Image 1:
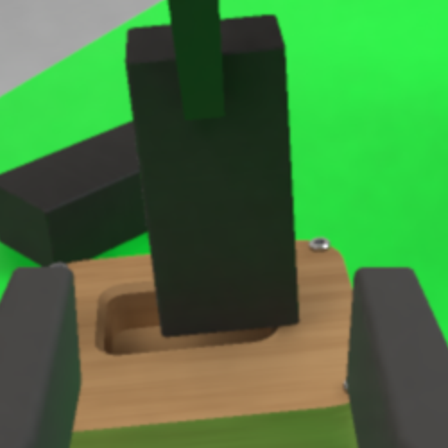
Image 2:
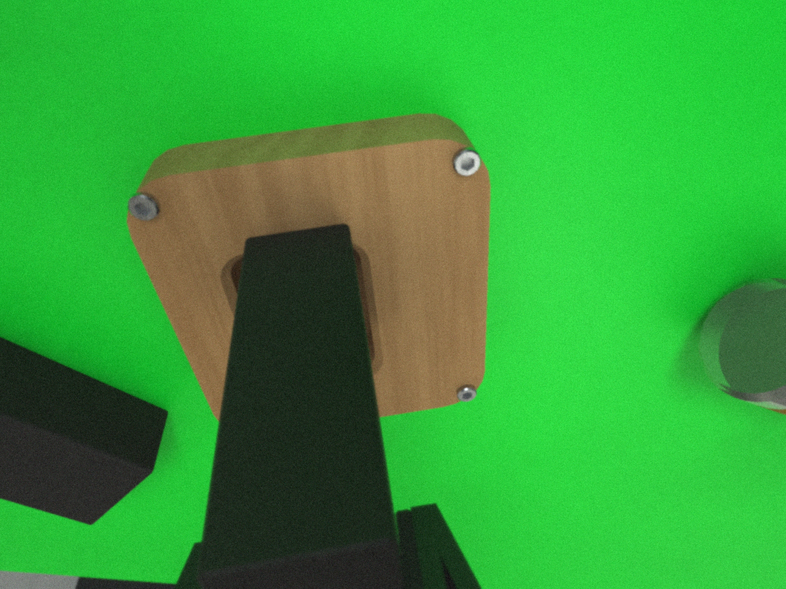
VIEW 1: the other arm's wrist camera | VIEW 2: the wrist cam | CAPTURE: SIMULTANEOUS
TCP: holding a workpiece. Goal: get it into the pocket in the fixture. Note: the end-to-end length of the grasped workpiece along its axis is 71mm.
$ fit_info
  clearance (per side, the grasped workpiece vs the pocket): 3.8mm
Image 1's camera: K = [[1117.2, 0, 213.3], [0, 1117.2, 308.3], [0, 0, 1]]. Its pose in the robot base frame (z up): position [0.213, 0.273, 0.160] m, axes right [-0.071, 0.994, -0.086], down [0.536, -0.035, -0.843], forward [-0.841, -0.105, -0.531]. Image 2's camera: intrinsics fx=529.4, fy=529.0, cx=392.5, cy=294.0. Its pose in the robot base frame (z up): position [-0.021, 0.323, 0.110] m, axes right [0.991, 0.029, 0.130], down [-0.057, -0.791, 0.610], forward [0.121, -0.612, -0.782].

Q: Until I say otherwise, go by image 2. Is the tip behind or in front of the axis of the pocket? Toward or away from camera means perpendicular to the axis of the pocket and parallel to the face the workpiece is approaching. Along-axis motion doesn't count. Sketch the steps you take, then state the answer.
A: Image 2: tip at (311, 291), pocket at (308, 324)
Image 1: tip at (228, 307), pocket at (185, 311)
Let g be the gap along the axis, d the offset away from image 2's camera, and s the offset to the right in image 2
s ≈ 0.6 mm
In image 2 it looks -7.5 mm out along the axis: 0.65 g + 0.76 d = -7.5
In image 1 it looks 10.8 mm across the axis (right is positive): -0.98 d - 0.21 s = 10.8
Solving: g = 1.5 mm, d = -11.1 mm
Answer: in front
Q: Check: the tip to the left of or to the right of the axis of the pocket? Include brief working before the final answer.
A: Tip at (311, 291), pocket at (308, 324)
Gap along the axis ≈ 1.5 mm
Pushed straight in, it lands at (311, 288)
Its miss has a component of 2.5 px to the right
Scale that way ≈ 4.18 px/mm
Offset = 2.5 / 4.18 = 0.6 mm
Answer: right
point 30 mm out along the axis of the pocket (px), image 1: (173, 206)
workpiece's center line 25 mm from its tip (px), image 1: (220, 220)
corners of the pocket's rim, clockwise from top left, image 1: (106, 289), (262, 273), (272, 336), (101, 352)
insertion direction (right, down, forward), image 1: [0.09, 0.84, 0.53]
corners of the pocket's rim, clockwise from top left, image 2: (224, 264), (358, 245), (377, 372), (267, 389)
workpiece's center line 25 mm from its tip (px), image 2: (313, 368)
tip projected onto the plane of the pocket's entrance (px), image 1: (228, 312)
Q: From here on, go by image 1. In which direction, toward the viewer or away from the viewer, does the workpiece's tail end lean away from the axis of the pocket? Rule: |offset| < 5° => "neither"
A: neither
